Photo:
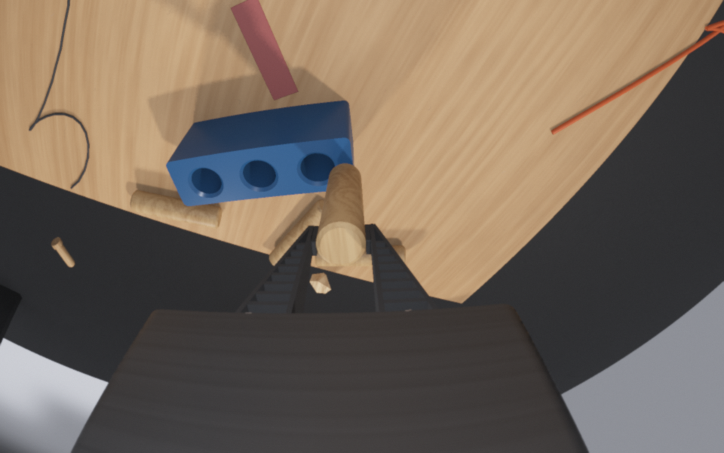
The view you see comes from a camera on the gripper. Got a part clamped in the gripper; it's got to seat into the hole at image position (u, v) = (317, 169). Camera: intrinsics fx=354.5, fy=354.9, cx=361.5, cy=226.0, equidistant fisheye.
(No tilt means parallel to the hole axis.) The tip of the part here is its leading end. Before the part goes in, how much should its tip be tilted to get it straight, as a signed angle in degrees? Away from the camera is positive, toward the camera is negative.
-18°

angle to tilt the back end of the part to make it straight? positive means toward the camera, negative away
-18°

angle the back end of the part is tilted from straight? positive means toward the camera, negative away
+18°

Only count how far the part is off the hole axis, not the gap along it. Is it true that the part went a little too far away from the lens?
Yes

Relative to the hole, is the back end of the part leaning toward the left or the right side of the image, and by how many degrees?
Toward the left side, 3 degrees

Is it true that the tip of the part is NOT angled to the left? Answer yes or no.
yes

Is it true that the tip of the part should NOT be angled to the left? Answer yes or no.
no

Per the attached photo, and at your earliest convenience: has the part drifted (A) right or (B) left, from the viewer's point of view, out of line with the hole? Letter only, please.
A
